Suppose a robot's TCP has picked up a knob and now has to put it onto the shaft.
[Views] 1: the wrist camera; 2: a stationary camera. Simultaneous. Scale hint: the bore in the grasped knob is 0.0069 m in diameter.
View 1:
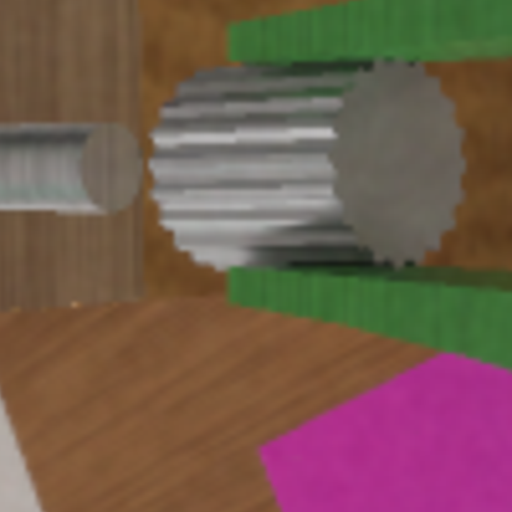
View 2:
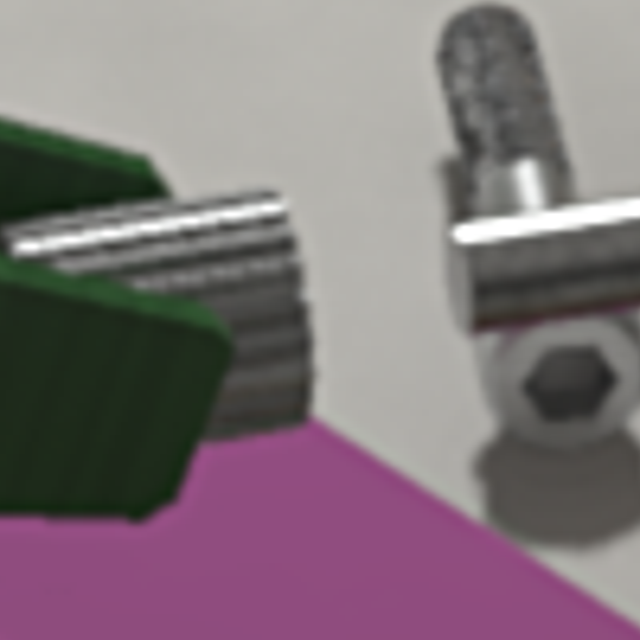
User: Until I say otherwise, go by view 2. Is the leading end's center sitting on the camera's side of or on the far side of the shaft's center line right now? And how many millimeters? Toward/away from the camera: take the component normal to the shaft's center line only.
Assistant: 0.0 mm
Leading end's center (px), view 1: (218, 167)
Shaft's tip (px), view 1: (111, 167)
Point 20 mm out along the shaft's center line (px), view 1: (328, 167)
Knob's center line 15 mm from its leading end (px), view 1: (391, 161)
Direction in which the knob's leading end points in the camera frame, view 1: [-0.60, 0.03, 0.80]
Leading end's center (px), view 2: (284, 306)
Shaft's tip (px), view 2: (457, 280)
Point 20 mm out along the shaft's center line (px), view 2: (117, 331)
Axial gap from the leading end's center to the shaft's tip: 10.2 mm
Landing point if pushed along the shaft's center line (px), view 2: (457, 281)
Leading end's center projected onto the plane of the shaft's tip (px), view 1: (111, 167)
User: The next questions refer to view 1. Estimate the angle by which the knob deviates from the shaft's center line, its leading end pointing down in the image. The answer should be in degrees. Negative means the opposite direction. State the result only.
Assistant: +1.6
